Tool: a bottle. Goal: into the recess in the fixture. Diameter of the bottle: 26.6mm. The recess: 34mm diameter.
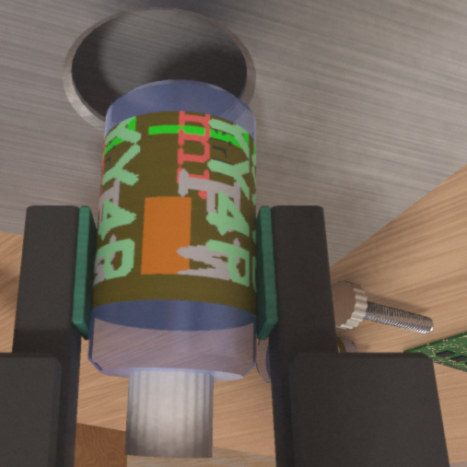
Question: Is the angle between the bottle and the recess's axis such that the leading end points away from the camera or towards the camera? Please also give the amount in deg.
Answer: Towards, 11 degrees
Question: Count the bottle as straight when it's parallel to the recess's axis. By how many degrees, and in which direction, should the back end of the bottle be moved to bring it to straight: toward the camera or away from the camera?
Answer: 11°, toward the camera
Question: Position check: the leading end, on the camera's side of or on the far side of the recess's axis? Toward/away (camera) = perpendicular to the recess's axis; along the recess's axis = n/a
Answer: Camera's side
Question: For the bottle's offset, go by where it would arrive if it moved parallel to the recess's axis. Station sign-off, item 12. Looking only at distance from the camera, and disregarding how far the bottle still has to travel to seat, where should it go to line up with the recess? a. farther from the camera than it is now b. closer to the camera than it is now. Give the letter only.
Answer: a
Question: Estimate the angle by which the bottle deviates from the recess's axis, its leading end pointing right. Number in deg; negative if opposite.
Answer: +2
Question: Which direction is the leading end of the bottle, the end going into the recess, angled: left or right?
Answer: right
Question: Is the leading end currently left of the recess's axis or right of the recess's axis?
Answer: Right
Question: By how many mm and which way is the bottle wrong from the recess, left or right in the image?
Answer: 4.0 mm right
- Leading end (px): (180, 115)
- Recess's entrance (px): (159, 86)
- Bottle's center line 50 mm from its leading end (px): (170, 401)
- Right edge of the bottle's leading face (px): (243, 117)
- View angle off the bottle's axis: 60 degrees
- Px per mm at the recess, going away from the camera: 3.7
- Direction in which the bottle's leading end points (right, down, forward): [0.04, -0.96, 0.29]
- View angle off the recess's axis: 47 degrees
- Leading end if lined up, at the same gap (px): (158, 127)
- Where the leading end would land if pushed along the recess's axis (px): (180, 73)
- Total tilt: 11 degrees
